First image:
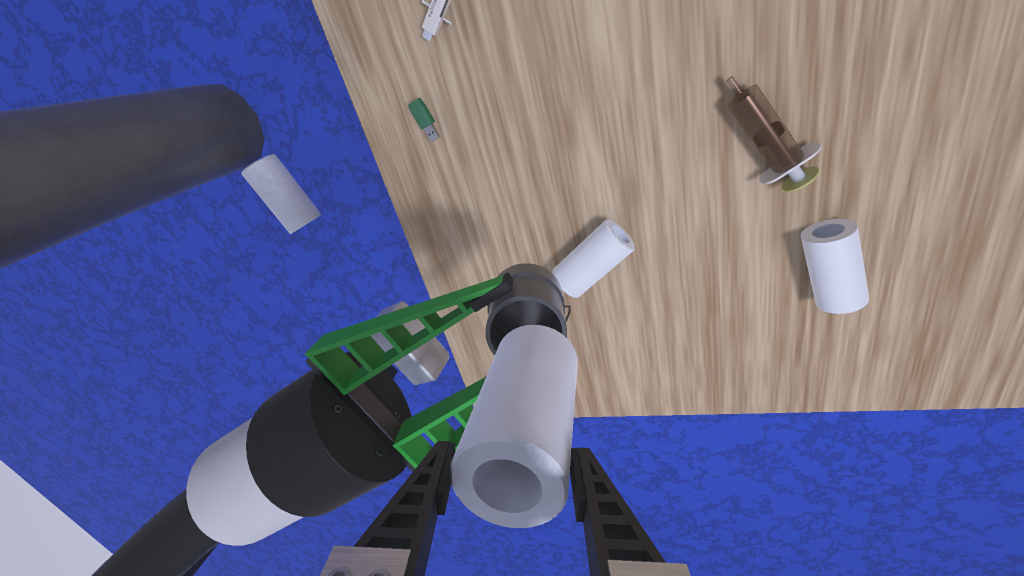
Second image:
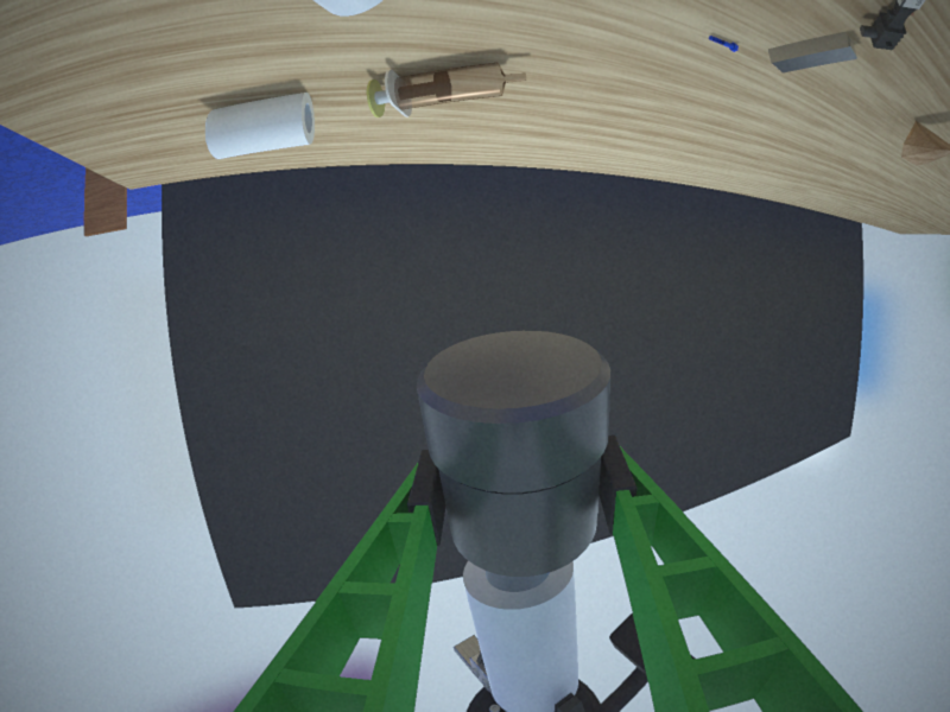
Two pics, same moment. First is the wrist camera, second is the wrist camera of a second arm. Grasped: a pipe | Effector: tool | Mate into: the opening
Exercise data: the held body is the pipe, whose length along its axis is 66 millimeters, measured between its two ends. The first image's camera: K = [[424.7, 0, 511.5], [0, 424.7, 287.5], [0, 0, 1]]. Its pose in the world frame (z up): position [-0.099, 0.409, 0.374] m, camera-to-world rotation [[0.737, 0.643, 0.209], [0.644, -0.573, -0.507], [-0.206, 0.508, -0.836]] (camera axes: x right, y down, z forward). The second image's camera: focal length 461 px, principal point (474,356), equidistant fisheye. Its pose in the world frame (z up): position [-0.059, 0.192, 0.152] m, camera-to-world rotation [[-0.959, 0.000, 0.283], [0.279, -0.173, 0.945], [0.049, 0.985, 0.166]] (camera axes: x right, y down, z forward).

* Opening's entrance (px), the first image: (526,333)
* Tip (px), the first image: (536,361)
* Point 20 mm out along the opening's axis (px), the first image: (526,355)
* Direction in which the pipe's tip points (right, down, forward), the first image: [0.18, -0.38, 0.91]
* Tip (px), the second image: (517,569)
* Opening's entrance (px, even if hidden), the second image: (523,521)
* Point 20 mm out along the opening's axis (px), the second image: (526,568)
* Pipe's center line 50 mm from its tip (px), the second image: (531,662)
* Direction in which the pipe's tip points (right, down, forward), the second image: [-0.16, -0.95, -0.26]
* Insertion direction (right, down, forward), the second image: [-0.11, -0.91, -0.40]
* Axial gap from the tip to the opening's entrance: 24.4 mm
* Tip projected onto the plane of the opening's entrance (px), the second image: (513,513)
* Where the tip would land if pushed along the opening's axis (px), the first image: (535,334)
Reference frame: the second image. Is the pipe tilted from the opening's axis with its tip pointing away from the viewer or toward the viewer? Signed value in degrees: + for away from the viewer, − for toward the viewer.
8
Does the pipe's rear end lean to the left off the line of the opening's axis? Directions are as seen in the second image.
No
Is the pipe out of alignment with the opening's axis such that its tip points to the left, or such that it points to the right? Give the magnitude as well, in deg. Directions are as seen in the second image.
Left, 3 degrees
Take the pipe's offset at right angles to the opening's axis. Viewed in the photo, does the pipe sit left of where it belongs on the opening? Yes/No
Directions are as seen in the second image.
Yes
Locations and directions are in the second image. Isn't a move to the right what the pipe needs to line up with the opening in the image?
Yes
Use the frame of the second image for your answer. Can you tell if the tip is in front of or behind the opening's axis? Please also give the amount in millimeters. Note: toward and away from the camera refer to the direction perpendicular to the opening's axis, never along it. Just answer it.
Behind, 3.6 mm
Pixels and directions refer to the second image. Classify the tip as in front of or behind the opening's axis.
Behind
